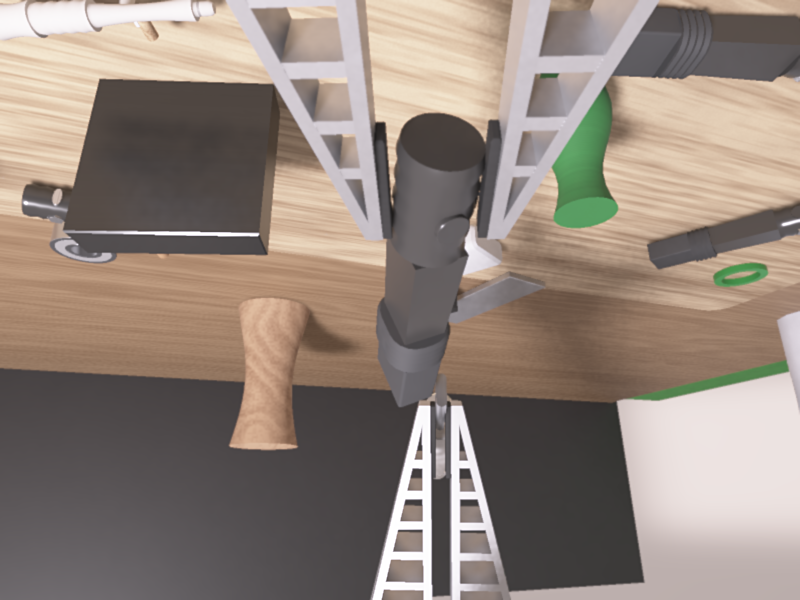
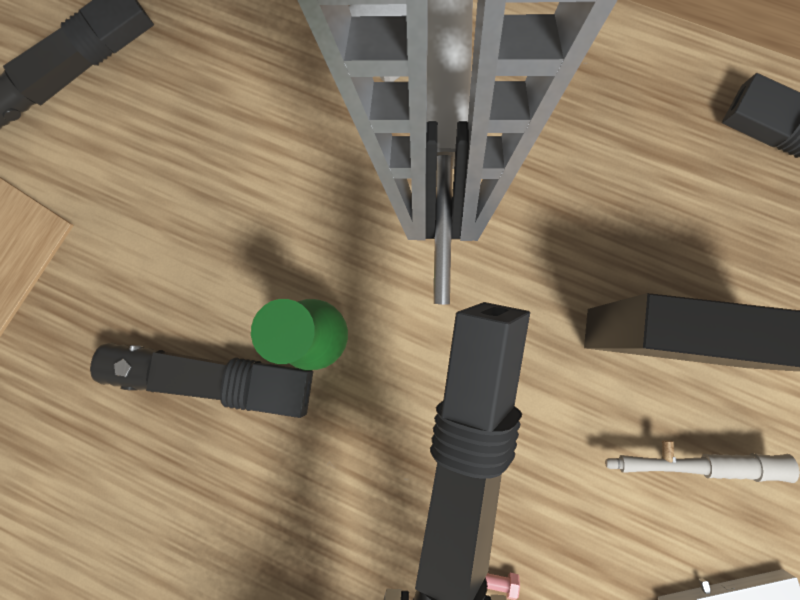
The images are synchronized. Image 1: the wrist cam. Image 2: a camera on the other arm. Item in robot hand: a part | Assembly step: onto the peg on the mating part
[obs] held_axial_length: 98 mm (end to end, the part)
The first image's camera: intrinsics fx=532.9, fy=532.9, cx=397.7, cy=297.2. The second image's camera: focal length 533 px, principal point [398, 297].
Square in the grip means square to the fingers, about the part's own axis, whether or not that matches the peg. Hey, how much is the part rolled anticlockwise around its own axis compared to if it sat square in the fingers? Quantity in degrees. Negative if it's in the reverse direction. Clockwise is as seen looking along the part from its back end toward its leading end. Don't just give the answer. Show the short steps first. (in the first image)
Across its leading end, its midline runs from [387, 381] to [420, 370]
Square in the fingers, that would run from [386, 375] to [422, 377]
So it's rolled about 23° anticlockwise
Answer: 23
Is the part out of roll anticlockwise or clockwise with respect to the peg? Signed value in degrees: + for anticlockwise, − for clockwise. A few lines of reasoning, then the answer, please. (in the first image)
Across its leading end, its midline runs from [387, 381] to [420, 370]
Matched to the peg, that would run from [386, 375] to [422, 377]
So it's rolled about 23° anticlockwise
Answer: 23
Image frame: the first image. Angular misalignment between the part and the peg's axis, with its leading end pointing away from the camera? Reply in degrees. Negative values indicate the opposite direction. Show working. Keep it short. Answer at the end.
If it were straight, the part would be seen about 20° from end-on
It's seen about 28° from end-on
Its back end leans 28 - 20 = 8° further from the camera, so its leading end points nearer to the camera
Answer: -8
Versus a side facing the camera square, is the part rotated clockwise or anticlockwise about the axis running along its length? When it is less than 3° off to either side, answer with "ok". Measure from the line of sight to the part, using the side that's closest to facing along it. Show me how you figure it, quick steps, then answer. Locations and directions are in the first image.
Across its leading end, its midline runs from [387, 381] to [420, 370]
Square to the camera, that would run from [386, 373] to [422, 379]
So it's rolled about 31° anticlockwise
Answer: Anticlockwise
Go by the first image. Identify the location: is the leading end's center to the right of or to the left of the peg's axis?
Left
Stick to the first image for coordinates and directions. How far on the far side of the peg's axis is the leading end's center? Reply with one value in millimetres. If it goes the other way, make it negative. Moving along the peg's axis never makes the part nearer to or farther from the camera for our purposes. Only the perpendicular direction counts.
4.5
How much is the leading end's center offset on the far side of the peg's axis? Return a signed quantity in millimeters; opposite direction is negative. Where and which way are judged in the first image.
4.5
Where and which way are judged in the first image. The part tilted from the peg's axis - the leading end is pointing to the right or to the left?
Left
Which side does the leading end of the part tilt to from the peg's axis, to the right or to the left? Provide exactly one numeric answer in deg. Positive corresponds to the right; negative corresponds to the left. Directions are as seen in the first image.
-7
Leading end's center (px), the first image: [404, 376]
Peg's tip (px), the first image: [441, 389]
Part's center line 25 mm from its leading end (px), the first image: [410, 338]
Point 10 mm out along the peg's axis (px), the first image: [442, 380]
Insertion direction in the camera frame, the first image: [0.05, 0.47, 0.88]
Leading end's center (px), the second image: [495, 311]
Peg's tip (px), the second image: [441, 303]
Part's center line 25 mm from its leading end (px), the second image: [479, 412]
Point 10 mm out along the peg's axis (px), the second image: [440, 347]
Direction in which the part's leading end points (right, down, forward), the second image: [0.12, -0.98, -0.18]
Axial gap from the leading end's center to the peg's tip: 1.8 mm
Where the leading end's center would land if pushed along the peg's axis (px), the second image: [495, 303]
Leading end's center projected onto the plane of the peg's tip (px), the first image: [404, 378]
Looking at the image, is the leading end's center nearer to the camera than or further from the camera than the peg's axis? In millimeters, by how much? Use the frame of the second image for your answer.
5.2 mm further
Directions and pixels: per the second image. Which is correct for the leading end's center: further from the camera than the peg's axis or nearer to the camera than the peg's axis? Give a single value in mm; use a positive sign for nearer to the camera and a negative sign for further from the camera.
-5.2
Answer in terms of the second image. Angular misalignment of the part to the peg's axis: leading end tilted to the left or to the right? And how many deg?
7° right
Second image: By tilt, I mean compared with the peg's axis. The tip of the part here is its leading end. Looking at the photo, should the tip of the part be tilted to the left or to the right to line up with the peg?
To the left.
